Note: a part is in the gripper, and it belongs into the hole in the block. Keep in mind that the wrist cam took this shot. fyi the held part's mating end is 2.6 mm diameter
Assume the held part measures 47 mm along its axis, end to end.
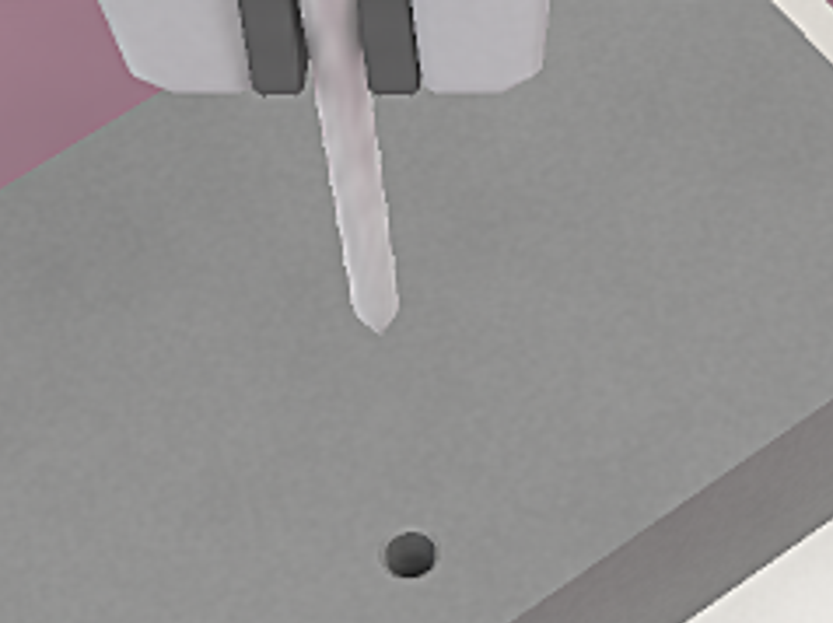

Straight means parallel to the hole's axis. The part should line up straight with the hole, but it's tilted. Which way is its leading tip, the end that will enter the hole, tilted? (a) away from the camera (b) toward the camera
a
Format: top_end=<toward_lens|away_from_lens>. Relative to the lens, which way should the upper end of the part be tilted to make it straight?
top_end=away_from_lens
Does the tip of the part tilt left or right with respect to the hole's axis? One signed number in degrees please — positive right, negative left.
-1
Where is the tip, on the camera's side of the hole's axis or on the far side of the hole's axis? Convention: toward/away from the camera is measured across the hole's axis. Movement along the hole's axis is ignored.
far side
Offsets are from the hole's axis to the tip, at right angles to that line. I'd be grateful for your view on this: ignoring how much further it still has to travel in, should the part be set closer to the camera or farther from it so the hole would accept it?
closer
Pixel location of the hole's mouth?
x=409, y=552
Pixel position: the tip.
x=380, y=331
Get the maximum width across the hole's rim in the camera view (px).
52
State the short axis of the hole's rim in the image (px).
45
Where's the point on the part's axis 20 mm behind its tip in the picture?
x=356, y=175
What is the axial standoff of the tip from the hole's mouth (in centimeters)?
1.9
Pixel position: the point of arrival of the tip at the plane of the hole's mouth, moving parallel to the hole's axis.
x=415, y=487
